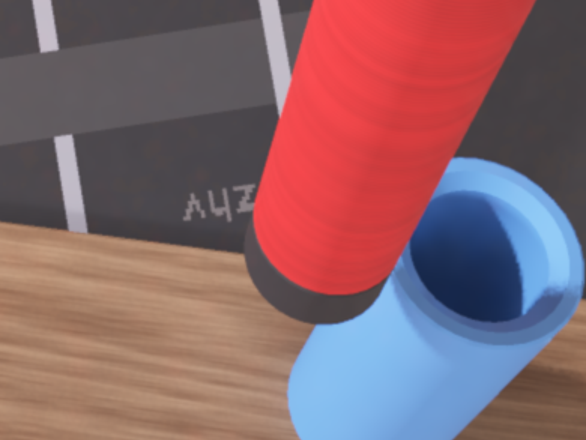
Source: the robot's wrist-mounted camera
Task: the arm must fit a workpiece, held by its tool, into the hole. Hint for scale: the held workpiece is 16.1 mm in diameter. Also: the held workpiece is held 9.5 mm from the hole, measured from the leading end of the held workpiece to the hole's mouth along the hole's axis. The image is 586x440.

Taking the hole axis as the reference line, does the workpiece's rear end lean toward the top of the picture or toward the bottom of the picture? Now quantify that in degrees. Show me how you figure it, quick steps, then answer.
Leading end at (314, 258)
50 mm back along its center line: (403, 37)
If it were straight, that would be at (427, 38)
The difference has a component of 1.9 px toward the top of the picture
At about 10.36 px/mm, that's 1.9 / 10.36 = 0.2 mm
Its rear end leans asin(0.2 / 50) = 0° that way
Answer: 0 degrees
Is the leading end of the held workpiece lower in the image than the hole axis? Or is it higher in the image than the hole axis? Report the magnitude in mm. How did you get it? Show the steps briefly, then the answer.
Leading end at (314, 258), hole at (483, 248)
Gap along the axis ≈ 9.5 mm
Pushed straight in, it lands at (298, 288)
Its miss has a component of 41.7 px toward the bottom of the picture
Scale that way ≈ 8.15 px/mm
Offset = 41.7 / 8.15 = 5.1 mm
Answer: Lower, 5.1 mm
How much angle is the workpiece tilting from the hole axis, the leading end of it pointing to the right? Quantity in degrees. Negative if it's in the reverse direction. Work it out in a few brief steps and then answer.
Leading end at (314, 258)
50 mm back along its center line: (403, 37)
If it were straight, that would be at (427, 38)
The difference has a component of 23.9 px to the left
At about 11.61 px/mm, that's 23.9 / 11.61 = 2.1 mm
Its rear end leans asin(2.1 / 50) = 2° that way, so its leading end points to the right
Answer: 2
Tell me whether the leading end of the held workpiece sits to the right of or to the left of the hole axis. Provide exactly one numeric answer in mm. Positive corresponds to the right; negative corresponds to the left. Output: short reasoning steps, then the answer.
Leading end at (314, 258), hole at (483, 248)
Gap along the axis ≈ 9.5 mm
Pushed straight in, it lands at (298, 288)
Its miss has a component of 191.6 px to the left
Scale that way ≈ 8.29 px/mm
Offset = 191.6 / 8.29 = 23.1 mm
Answer: -23.1
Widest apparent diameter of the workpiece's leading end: 129 px
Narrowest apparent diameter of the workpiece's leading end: 113 px
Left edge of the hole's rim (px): (414, 248)
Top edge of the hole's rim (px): (469, 184)
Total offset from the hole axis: 23.7 mm
